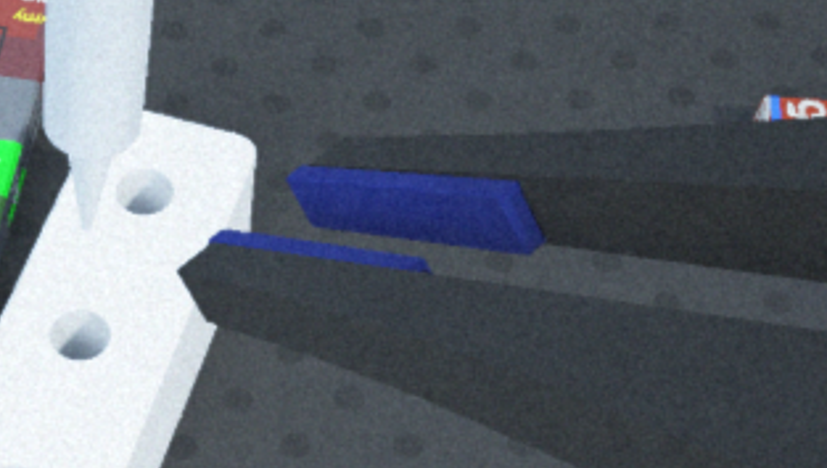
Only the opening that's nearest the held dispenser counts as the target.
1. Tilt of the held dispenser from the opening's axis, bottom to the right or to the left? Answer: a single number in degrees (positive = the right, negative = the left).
-4

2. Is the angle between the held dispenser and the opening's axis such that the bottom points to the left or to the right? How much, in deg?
Left, 4°

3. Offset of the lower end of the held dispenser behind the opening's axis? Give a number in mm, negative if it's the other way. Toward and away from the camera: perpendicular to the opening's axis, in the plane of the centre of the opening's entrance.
0

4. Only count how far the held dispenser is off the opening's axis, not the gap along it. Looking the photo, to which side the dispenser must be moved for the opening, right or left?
Left

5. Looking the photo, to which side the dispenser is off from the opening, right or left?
Right
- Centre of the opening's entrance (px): (80, 335)
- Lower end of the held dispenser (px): (86, 227)
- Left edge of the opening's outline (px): (48, 336)
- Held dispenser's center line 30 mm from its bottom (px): (98, 17)
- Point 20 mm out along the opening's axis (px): (73, 227)
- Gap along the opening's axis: 20 mm
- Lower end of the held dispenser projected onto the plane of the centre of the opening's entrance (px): (91, 336)
